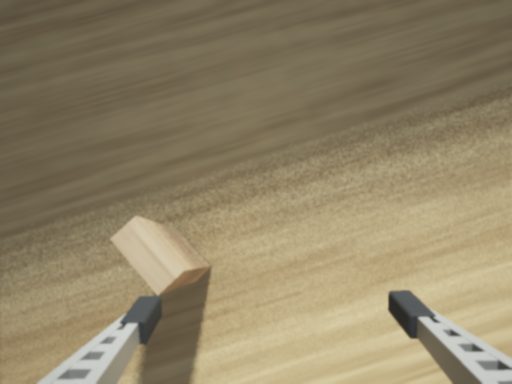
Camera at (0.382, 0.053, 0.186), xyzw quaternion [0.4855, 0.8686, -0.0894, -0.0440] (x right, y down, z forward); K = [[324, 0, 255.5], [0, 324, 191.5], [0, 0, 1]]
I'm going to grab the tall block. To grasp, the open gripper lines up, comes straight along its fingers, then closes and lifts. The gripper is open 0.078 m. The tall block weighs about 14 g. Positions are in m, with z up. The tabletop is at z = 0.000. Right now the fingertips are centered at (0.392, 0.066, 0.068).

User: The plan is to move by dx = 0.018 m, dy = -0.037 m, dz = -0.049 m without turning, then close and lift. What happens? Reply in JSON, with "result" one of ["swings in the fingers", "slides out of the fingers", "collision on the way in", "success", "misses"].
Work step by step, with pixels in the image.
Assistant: Open fingertips: (109, 283) and (266, 280)
Their height above the table: 0.020 m
Way in: clear.
The fingers overlap it by 0.009 m from their tips.
They meet a corner or a slope.
That's too steep for friction to hold.
Answer: {"result": "slides out of the fingers"}
